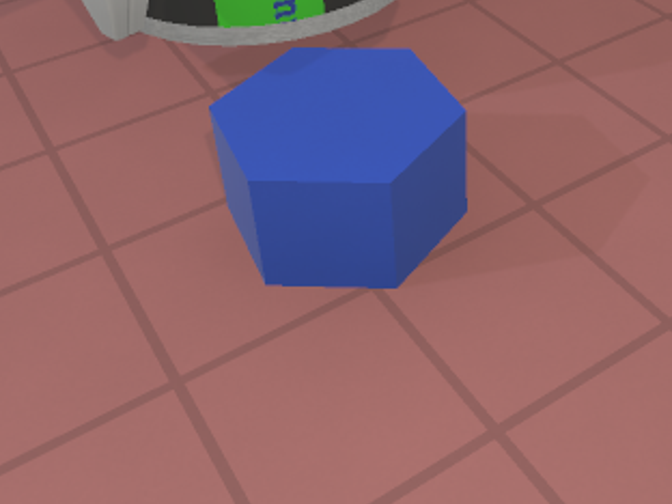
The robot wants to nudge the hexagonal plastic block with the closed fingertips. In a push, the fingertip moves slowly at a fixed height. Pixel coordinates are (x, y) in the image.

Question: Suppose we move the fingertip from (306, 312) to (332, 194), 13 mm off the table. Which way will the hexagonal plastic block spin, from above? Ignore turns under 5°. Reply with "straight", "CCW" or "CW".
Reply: straight
